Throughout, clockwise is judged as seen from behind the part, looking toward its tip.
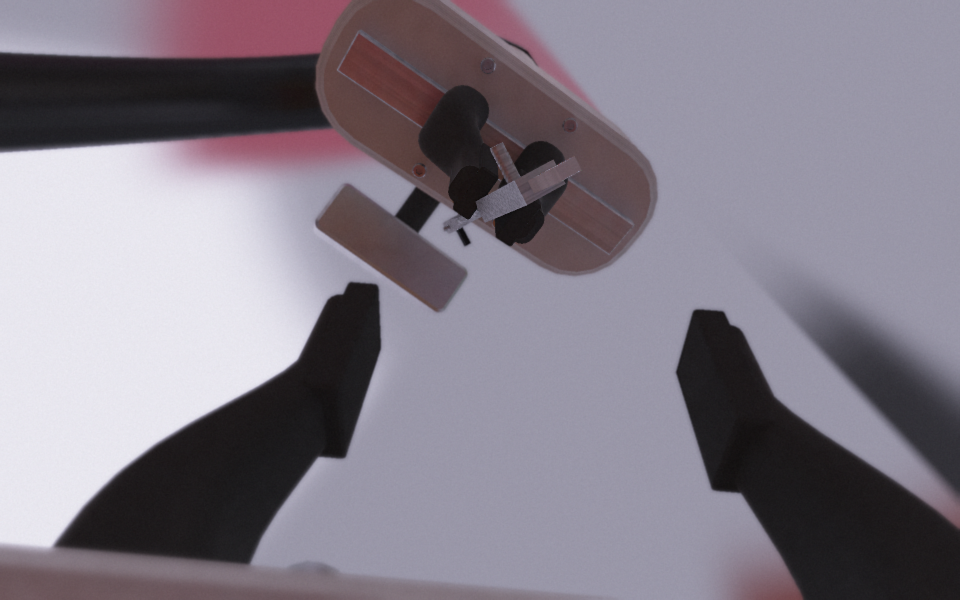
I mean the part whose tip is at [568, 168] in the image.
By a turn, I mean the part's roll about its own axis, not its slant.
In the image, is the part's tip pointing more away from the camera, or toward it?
toward
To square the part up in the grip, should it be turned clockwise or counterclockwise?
clockwise
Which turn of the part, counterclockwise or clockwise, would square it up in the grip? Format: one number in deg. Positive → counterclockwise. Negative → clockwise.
-30
